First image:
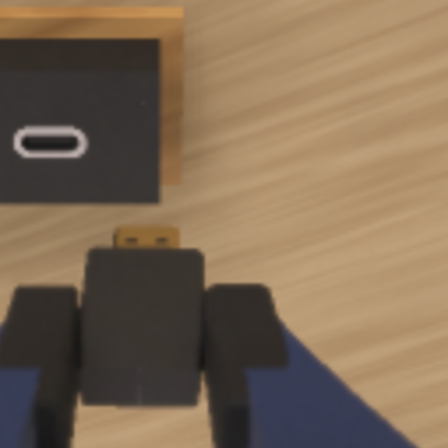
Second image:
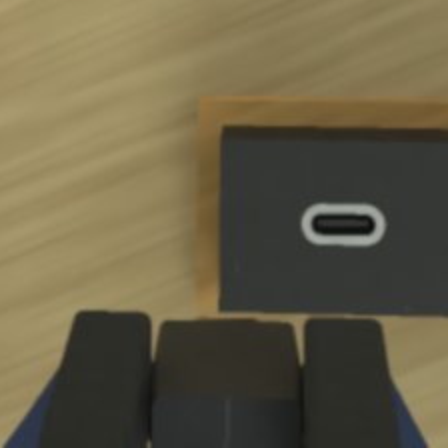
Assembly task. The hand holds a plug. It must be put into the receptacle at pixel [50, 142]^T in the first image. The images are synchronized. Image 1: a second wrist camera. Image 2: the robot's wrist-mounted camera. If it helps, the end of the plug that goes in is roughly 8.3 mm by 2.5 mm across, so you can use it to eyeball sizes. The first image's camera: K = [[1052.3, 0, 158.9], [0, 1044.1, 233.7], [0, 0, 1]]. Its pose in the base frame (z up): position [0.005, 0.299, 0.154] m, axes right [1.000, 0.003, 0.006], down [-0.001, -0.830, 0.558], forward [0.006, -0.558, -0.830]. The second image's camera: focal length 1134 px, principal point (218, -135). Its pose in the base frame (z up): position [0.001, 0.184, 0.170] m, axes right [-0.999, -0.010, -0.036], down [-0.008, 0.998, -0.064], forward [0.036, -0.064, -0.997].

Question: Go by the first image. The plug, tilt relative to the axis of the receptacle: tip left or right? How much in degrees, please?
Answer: 1.3 deg right

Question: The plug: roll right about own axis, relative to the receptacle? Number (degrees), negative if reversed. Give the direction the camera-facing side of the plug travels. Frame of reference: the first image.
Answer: 0.3

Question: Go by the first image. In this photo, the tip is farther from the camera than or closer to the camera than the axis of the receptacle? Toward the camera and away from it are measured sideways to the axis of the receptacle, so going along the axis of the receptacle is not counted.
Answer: closer

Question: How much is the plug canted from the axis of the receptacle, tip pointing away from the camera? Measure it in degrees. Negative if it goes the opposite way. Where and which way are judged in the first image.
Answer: -1.9

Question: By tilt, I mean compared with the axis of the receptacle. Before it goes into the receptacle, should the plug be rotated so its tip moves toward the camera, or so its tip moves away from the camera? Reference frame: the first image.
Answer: It should be rotated so its tip moves away from the camera.
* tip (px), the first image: (147, 232)
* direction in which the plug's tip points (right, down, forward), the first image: [0.02, -0.58, 0.81]
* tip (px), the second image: (226, 329)
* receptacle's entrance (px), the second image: (343, 224)
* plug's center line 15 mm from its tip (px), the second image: (226, 378)
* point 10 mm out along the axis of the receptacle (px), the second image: (349, 244)
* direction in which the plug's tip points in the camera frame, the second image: [0.01, 0.09, 1.00]
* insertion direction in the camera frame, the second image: [0.04, 0.06, 1.00]
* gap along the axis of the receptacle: 30.2 mm
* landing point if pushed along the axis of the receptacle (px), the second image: (233, 251)
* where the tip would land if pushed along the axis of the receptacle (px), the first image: (148, 120)

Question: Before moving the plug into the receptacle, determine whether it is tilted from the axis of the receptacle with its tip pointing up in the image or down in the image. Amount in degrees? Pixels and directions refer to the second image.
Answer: 1.7 deg down

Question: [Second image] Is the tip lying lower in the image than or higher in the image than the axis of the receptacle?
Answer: lower
